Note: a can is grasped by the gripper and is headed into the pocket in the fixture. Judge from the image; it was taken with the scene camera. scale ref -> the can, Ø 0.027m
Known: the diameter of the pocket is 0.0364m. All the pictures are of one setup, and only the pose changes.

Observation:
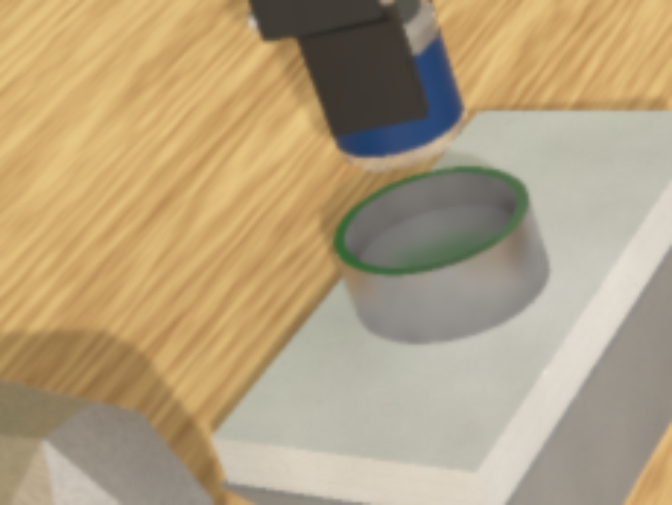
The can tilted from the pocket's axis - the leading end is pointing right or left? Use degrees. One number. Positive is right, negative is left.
0.0

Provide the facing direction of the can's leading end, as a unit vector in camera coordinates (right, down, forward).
[0.36, 0.86, 0.35]

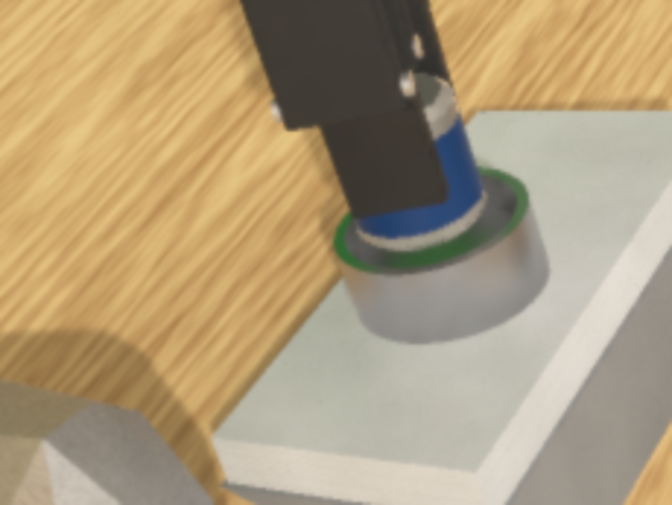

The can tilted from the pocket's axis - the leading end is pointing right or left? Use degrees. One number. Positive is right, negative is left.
-0.1

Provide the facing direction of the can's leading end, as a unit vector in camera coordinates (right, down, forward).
[0.35, 0.86, 0.36]

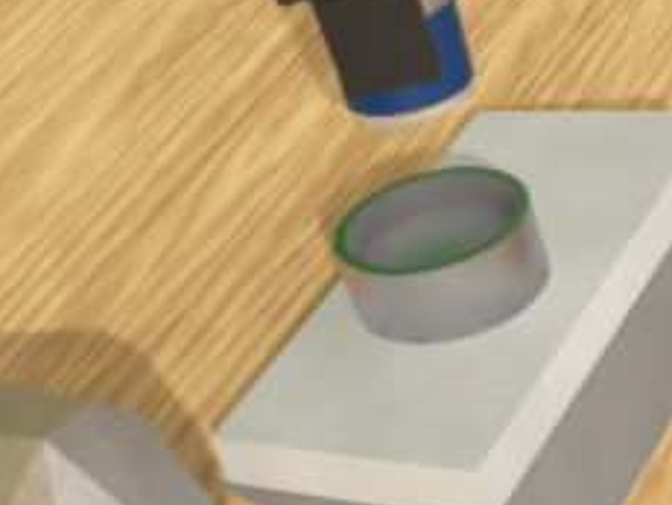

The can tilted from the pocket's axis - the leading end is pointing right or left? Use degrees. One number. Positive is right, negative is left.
-2.1

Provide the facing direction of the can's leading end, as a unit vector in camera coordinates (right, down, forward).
[0.32, 0.89, 0.32]

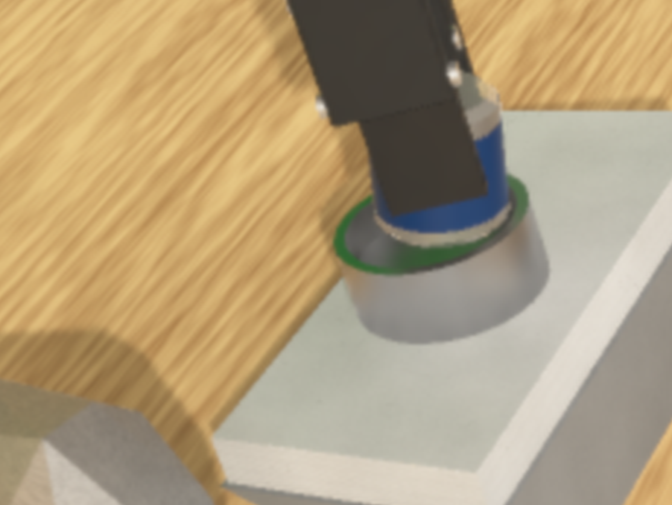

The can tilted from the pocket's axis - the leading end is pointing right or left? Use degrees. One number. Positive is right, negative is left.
-10.3

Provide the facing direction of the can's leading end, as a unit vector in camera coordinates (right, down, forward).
[0.18, 0.90, 0.39]

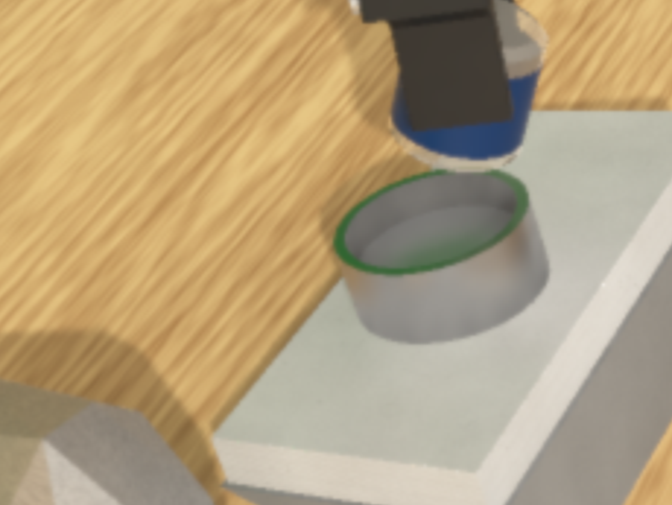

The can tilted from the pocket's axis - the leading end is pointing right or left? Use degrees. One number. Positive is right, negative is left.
-25.2

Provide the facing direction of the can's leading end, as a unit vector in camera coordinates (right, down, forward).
[-0.07, 0.86, 0.51]

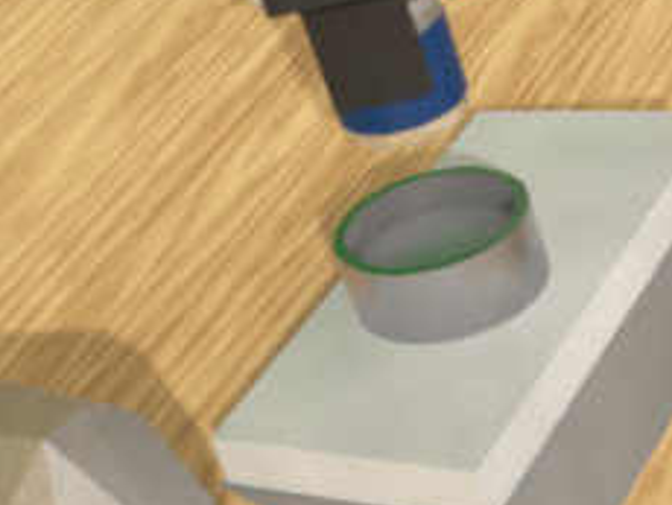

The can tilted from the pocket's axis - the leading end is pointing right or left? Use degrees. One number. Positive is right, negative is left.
0.1

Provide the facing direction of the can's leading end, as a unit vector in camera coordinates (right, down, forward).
[0.36, 0.86, 0.36]

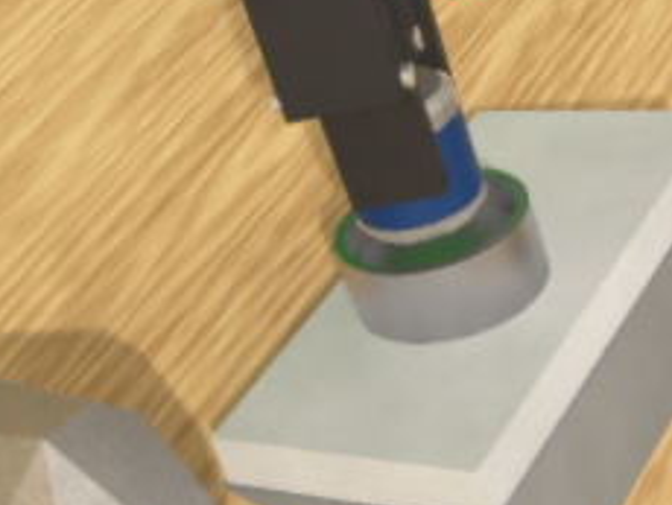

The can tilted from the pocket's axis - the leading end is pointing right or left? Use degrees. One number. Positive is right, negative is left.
0.0

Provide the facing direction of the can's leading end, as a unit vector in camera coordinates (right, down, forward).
[0.36, 0.86, 0.36]

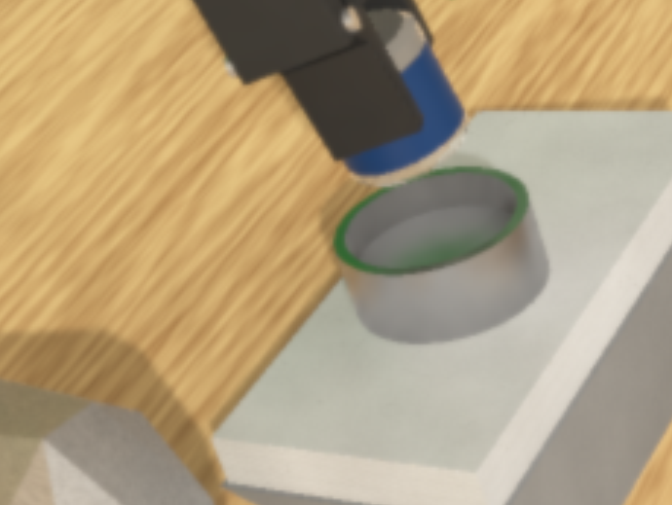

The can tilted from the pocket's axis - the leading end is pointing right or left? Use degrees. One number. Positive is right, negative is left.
9.8

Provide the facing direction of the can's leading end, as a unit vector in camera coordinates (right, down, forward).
[0.51, 0.80, 0.31]
